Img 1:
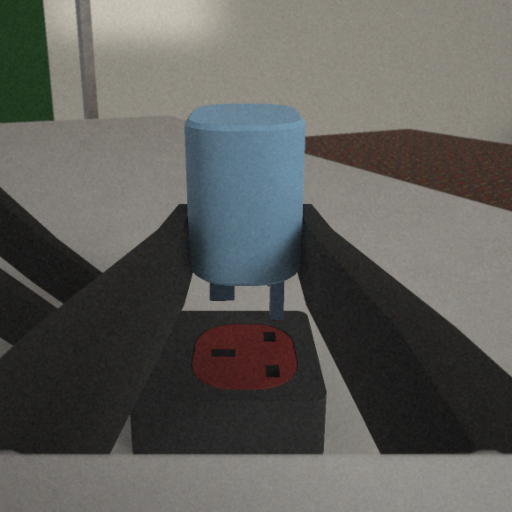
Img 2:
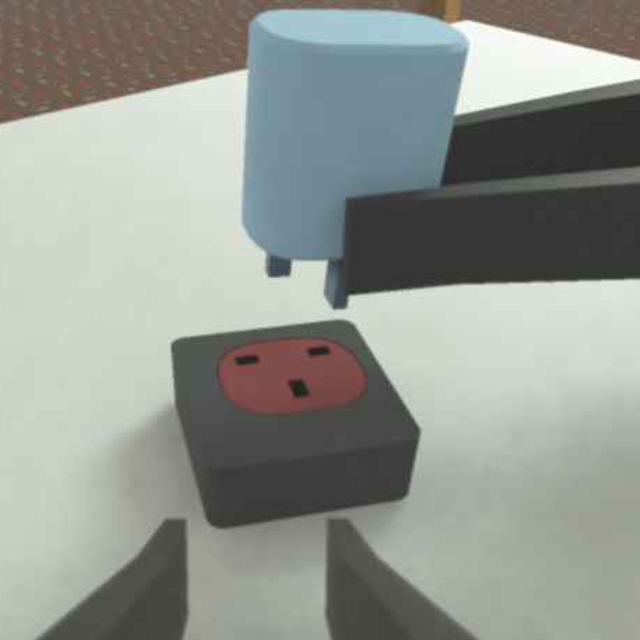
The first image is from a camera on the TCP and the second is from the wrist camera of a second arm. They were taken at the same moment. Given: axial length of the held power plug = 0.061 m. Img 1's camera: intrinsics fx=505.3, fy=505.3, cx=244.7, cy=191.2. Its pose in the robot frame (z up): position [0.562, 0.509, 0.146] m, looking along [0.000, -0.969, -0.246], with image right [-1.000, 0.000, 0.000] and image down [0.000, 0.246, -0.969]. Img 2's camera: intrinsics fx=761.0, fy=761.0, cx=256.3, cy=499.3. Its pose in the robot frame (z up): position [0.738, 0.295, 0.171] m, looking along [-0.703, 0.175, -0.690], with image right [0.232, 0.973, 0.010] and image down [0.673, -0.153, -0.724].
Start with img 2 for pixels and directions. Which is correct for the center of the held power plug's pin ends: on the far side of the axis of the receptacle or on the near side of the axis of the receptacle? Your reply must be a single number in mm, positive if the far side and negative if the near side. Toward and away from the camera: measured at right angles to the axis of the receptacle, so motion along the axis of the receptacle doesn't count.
3.0
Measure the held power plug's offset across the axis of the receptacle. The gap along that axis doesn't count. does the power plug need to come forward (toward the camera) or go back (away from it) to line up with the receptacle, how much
forward, 3.0 mm
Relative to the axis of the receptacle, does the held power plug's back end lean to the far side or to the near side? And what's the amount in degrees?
far side, 0.7 degrees
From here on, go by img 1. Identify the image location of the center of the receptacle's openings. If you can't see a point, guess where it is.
(244, 352)
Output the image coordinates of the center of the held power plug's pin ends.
(245, 298)
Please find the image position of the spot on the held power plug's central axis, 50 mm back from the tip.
(245, 148)
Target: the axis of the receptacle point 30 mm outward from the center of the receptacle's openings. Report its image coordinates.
(244, 274)
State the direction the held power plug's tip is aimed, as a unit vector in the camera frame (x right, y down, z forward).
[0.00, 0.96, 0.29]
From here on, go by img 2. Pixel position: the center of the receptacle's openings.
(291, 373)
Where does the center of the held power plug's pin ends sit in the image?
(326, 289)
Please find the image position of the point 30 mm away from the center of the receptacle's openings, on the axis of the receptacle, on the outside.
(296, 276)
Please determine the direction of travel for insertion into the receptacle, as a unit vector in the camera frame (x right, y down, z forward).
[-0.01, 0.72, 0.69]
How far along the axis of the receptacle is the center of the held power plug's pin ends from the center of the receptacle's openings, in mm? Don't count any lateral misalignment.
25.3 mm
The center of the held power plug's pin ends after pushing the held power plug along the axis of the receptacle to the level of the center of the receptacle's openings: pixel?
(319, 369)
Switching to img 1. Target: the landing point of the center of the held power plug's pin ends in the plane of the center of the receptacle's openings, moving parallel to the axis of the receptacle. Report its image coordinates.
(245, 366)
